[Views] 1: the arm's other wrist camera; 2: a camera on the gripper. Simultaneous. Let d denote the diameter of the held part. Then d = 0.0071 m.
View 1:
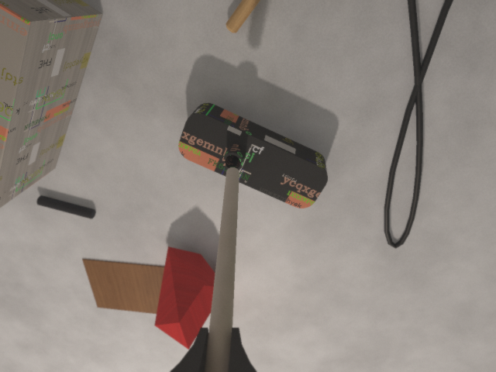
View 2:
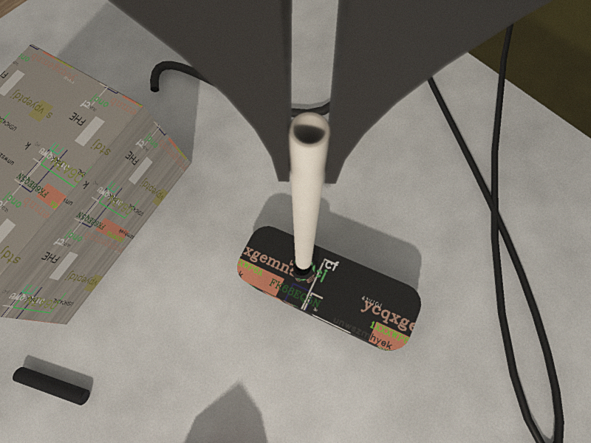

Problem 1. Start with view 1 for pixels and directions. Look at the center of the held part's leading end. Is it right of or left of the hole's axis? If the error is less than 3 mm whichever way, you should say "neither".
neither
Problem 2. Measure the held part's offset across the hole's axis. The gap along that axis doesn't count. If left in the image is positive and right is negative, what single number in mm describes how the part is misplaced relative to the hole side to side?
-2.2 mm
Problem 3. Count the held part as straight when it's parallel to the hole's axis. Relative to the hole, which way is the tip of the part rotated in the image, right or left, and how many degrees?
Left, 8 degrees
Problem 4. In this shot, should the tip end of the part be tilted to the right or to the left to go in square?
It should be tilted to the right.
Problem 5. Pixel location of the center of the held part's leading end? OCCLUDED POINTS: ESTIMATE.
(232, 173)
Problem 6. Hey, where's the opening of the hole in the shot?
(232, 162)
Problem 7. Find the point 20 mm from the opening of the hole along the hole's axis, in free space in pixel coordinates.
(226, 178)
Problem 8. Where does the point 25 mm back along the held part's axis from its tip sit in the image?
(230, 198)
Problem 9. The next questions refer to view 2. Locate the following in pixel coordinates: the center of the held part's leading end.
(303, 261)
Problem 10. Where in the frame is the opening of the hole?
(302, 266)
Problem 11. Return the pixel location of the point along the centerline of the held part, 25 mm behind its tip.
(304, 248)
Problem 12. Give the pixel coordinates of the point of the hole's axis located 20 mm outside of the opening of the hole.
(296, 256)
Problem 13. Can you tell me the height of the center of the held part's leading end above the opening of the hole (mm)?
12.4 mm
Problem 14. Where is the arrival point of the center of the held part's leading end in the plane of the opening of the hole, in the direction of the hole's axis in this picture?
(306, 267)
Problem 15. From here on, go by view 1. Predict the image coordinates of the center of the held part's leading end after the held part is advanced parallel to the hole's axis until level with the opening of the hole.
(236, 163)
